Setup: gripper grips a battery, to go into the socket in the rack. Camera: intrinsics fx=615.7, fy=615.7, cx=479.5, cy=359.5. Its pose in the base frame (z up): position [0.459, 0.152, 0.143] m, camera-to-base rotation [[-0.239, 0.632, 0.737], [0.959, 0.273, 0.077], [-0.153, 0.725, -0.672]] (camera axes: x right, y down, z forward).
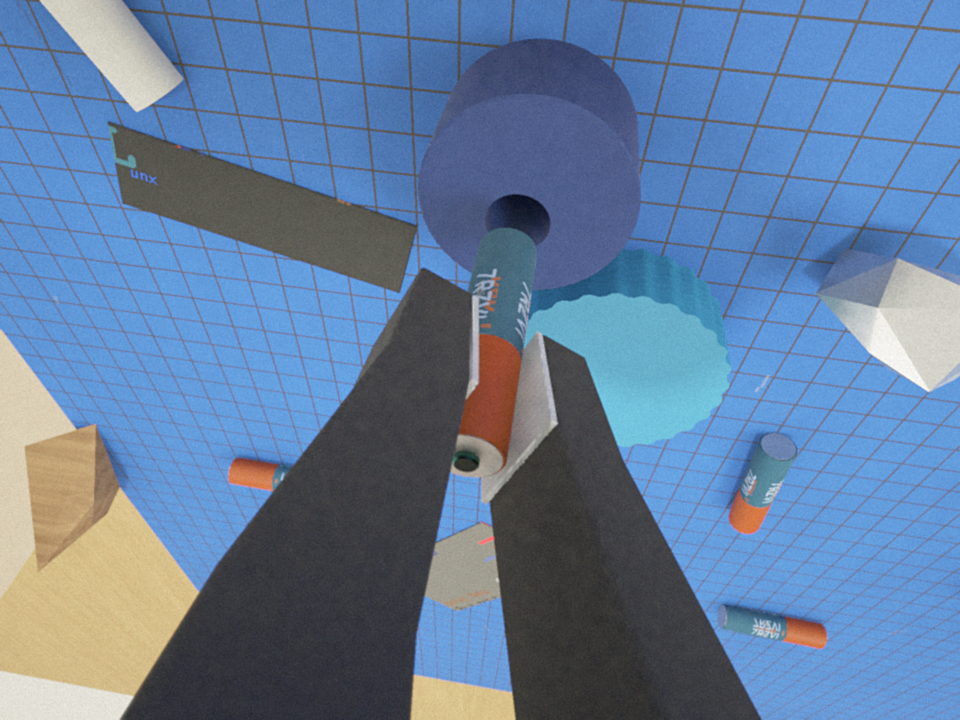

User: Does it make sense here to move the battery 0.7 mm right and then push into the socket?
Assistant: Yes. It's already straight, so go ahead.
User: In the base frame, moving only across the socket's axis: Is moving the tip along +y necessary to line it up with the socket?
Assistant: Yes
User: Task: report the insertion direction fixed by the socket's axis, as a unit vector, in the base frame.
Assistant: [0.00, 0.00, -1.00]
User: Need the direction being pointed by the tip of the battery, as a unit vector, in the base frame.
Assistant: [0.00, 0.00, -1.00]
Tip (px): (507, 251)
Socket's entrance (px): (517, 223)
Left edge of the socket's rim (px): (485, 216)
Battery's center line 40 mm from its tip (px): (471, 432)
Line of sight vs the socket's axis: 35 degrees
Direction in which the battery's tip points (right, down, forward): [0.15, -0.73, 0.67]
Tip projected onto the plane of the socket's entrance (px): (513, 221)
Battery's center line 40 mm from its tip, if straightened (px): (471, 432)
